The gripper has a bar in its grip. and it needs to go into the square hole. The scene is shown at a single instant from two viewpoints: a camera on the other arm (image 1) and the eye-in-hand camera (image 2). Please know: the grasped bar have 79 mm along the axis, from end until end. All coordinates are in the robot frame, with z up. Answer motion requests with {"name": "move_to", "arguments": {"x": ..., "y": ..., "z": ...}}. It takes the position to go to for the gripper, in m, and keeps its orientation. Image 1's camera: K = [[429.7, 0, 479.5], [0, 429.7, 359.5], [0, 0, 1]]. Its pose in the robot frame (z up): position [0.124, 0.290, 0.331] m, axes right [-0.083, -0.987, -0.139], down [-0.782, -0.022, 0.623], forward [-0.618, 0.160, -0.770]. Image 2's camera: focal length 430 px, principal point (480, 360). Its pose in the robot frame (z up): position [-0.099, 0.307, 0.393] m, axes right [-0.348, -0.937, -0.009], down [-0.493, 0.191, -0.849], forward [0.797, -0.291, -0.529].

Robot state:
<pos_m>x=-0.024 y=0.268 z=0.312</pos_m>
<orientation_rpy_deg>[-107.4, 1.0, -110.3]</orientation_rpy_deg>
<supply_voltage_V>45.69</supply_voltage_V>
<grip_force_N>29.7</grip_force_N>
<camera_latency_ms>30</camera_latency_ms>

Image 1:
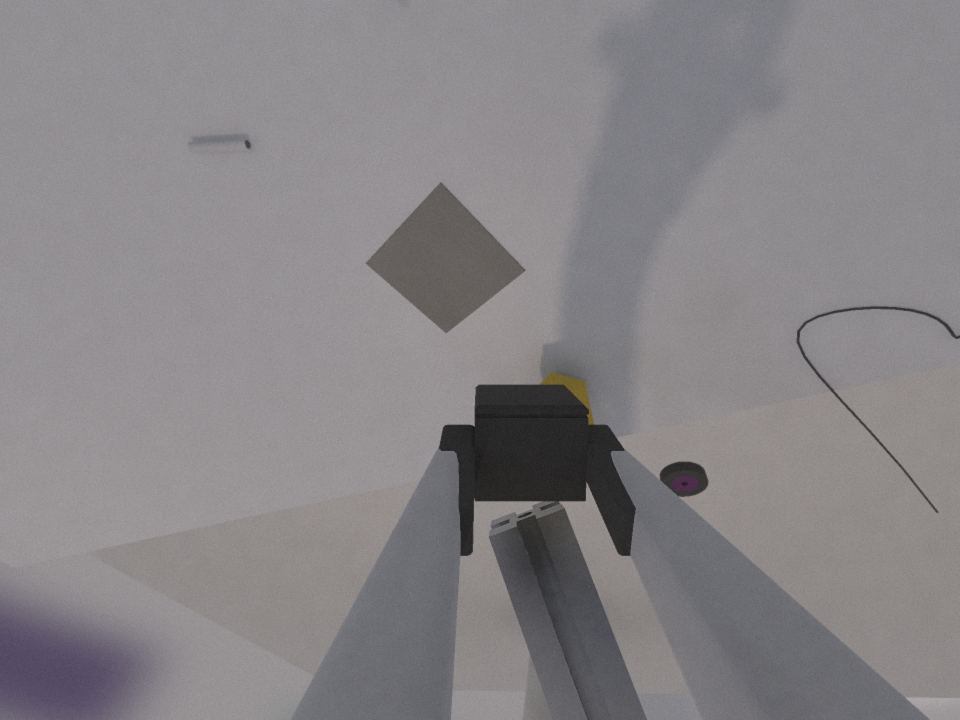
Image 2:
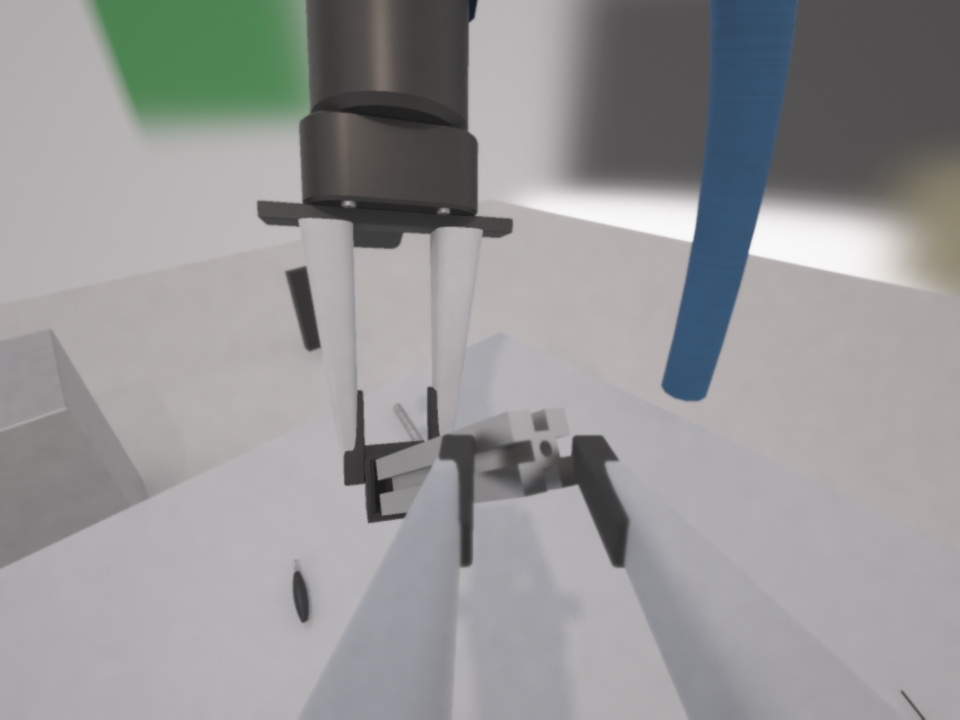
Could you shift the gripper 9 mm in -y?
{"name": "move_to", "arguments": {"x": -0.024, "y": 0.259, "z": 0.312}}
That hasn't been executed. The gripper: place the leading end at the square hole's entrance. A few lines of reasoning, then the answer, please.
Now at x=-0.024 y=0.268 z=0.312
Move by x=0.006 y=0.000 z=-0.007
x: -0.024 + 0.006 = -0.018
y: 0.268 + 0.000 = 0.268
z: 0.312 - 0.007 = 0.305
Final answer: {"name": "move_to", "arguments": {"x": -0.018, "y": 0.268, "z": 0.305}}
